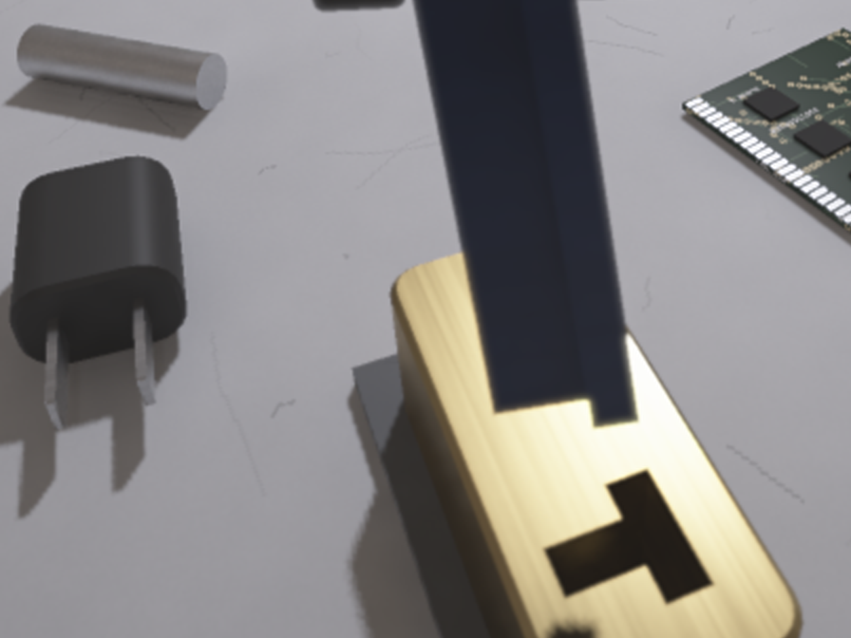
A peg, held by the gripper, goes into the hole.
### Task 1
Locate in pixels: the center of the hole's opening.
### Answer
(617, 547)

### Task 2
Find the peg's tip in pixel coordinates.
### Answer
(562, 390)

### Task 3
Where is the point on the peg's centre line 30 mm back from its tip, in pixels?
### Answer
(514, 110)

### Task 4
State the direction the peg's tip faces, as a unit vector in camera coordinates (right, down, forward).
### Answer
[0.16, 0.94, 0.29]

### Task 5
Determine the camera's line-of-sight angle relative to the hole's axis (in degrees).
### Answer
31°

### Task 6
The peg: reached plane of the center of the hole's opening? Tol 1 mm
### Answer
no

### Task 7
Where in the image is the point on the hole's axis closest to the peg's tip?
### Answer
(623, 421)

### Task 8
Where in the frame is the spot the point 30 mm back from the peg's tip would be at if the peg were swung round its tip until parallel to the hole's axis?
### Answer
(561, 158)

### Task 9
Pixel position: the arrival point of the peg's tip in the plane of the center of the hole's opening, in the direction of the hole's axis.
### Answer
(562, 515)

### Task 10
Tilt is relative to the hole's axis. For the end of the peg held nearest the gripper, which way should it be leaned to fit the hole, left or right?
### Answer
right

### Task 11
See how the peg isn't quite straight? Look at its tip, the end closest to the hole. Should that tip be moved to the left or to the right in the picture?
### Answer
Left

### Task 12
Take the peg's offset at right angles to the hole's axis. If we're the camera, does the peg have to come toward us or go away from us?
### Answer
toward us

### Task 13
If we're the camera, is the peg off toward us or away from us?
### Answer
away from us

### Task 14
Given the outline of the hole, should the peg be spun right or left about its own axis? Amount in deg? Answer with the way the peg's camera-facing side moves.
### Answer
right, 19°

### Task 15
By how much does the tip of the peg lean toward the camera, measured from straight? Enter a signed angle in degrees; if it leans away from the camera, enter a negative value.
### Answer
17°

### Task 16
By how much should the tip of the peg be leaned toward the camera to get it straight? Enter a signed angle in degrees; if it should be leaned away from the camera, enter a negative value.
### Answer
-17°

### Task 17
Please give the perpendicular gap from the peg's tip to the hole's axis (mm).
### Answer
6.9 mm
